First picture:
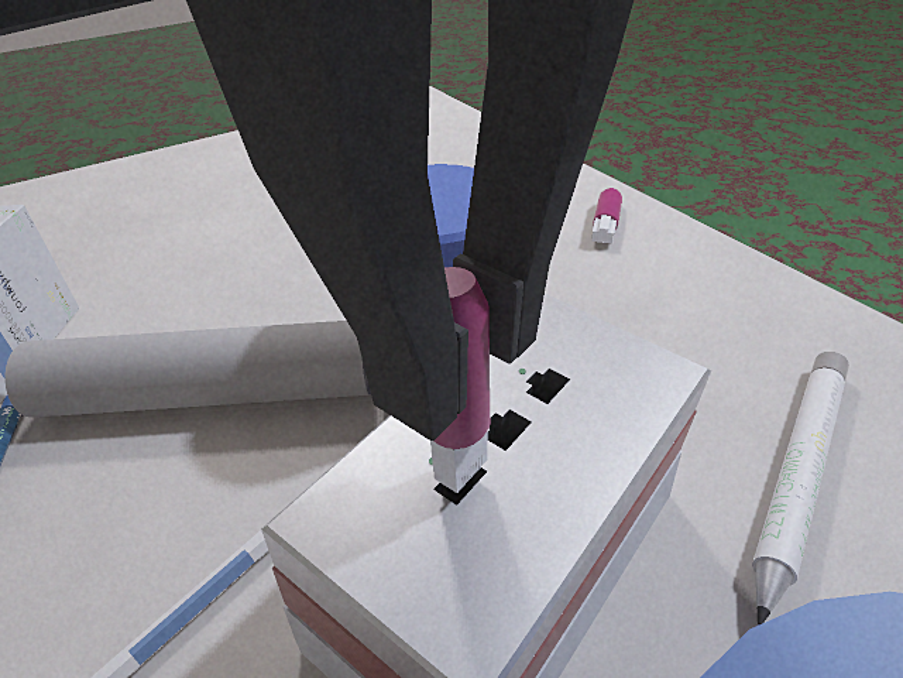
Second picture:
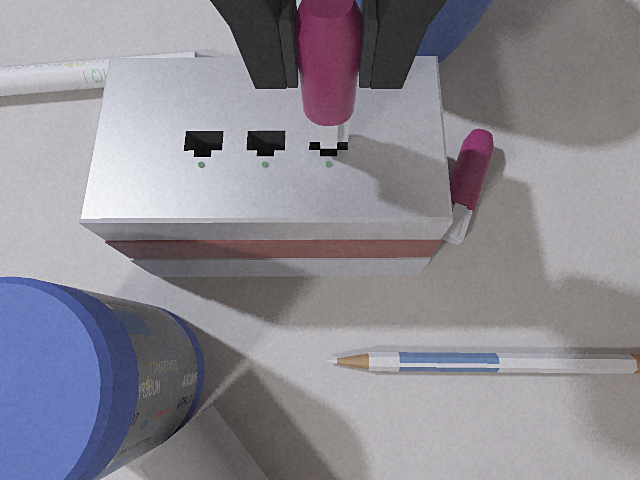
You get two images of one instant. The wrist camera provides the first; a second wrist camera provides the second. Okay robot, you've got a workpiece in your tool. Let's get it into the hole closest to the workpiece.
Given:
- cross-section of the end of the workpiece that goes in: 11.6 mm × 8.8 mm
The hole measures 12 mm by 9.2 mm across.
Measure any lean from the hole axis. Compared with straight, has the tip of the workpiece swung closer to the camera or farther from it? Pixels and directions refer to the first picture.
closer
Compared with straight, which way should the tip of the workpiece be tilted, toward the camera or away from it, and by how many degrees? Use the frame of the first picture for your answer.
Away from the camera, 2°
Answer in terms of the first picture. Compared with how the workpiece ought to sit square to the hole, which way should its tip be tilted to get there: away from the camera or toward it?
Away from the camera
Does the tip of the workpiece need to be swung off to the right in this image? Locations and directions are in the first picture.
No.
